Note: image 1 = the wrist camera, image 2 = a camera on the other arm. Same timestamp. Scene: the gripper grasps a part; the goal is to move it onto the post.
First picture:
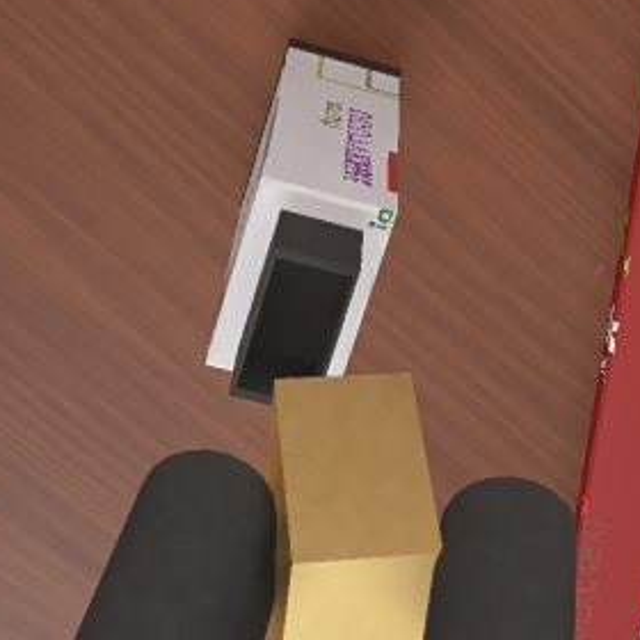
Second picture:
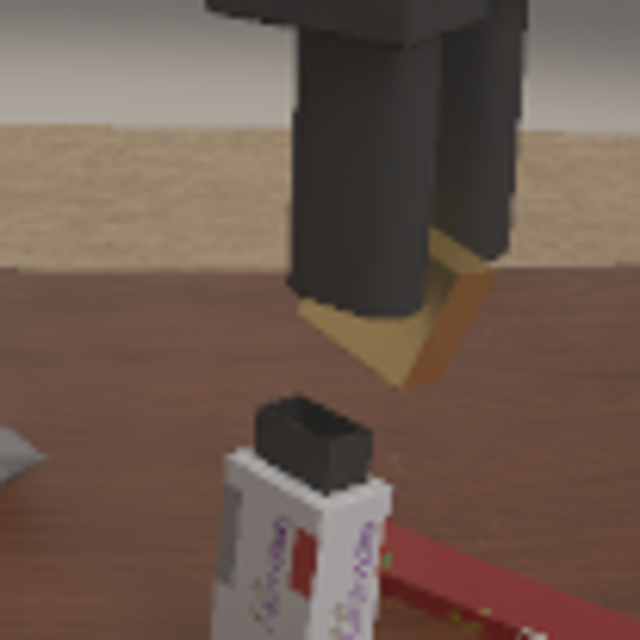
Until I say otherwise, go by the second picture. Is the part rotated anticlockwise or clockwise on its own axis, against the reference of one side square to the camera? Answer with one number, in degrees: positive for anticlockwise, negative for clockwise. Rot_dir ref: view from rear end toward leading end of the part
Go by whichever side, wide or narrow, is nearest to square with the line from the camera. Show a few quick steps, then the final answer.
Across its leading end, its midline runs from [319, 311] to [419, 385]
Square to the camera, that would run from [307, 316] to [429, 379]
So it's rolled about 26° clockwise
So: -26
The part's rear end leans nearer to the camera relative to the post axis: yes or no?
Yes
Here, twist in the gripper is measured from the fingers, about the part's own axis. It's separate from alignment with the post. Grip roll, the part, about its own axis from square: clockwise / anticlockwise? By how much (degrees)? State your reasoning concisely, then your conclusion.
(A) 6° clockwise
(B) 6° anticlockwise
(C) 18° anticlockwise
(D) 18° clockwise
Across its leading end, its midline runs from [319, 311] to [419, 385]
Square in the fingers, that would run from [315, 311] to [423, 384]
So it's rolled about 6° clockwise
So: A
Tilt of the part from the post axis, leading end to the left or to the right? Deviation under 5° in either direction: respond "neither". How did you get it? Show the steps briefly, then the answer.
Leading end at [368, 347]
10 mm back along its center line: [394, 297]
If it were straight, that would be at [374, 291]
The difference has a component of 20.6 px to the right
At about 5.91 px/mm, that's 20.6 / 5.91 = 3.5 mm
Its rear end leans asin(3.5 / 10) = 20° that way, so its leading end points to the left
So: Left
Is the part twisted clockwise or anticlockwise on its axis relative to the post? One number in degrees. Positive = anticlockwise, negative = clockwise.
+12
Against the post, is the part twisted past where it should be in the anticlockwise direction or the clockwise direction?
anticlockwise
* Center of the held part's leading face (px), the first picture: [333, 447]
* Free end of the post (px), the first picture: [293, 333]
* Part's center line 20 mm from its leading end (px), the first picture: [354, 613]
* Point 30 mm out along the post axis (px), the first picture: [272, 491]
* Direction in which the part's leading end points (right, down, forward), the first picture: [-0.19, -0.62, 0.76]
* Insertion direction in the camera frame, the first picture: [-0.07, -0.34, 0.94]
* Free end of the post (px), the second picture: [314, 417]
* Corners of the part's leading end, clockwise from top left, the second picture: [296, 313], [340, 308], [439, 381], [398, 390]
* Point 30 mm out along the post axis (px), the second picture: [330, 251]
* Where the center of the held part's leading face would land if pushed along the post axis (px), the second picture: [360, 419]
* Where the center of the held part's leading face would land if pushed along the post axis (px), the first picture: [338, 381]
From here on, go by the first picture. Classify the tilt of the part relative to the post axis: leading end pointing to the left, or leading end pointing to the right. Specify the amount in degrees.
Left, 10°
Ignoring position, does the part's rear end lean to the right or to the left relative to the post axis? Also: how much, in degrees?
Right, 10°
